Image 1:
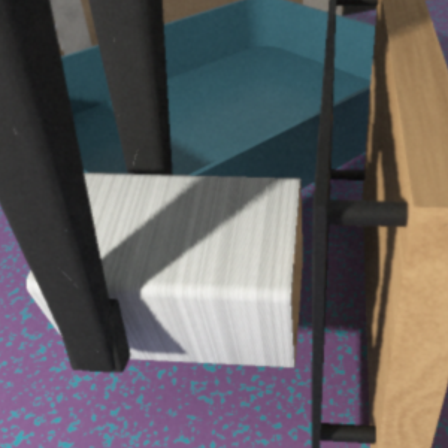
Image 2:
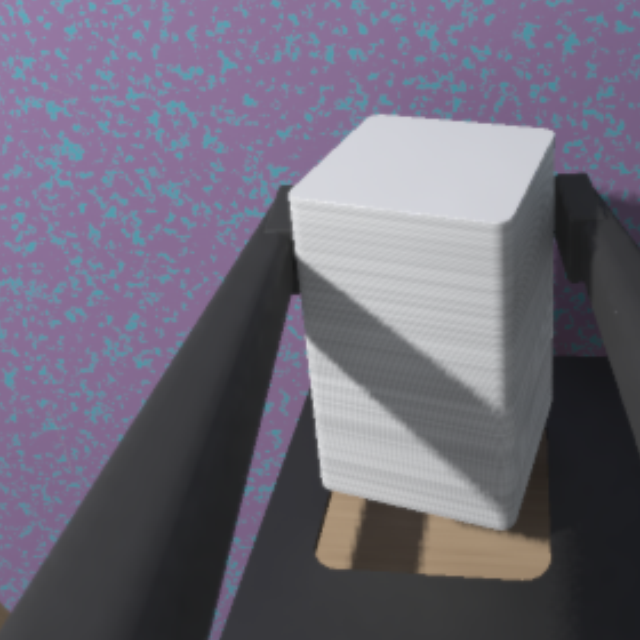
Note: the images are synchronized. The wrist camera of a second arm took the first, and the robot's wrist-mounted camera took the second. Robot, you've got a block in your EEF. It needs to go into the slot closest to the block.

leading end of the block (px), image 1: [297, 275]
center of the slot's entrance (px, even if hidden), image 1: [317, 259]
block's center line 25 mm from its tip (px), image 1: [212, 271]
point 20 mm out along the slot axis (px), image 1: [246, 256]
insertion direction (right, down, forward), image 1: [1.00, 0.03, -0.08]
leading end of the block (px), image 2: [443, 437]
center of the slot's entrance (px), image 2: [439, 481]
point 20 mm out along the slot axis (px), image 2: [436, 405]
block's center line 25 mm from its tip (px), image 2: [438, 342]
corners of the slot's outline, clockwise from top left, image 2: [353, 403], [546, 411], [551, 581], [308, 567]
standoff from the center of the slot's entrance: 5.7 mm
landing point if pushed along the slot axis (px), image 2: [443, 458]
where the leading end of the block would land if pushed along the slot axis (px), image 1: [317, 275]

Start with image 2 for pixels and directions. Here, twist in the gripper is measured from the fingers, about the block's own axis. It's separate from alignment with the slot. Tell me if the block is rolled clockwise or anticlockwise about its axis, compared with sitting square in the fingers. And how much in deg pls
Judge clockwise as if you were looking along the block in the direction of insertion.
19.5° clockwise

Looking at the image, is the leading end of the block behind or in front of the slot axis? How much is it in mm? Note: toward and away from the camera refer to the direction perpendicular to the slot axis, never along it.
6.6 mm behind

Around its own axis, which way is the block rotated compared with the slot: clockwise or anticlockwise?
clockwise

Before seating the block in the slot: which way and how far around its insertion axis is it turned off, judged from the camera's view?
clockwise 12.7°

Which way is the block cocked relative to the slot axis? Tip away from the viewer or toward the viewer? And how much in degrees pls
0.3° away
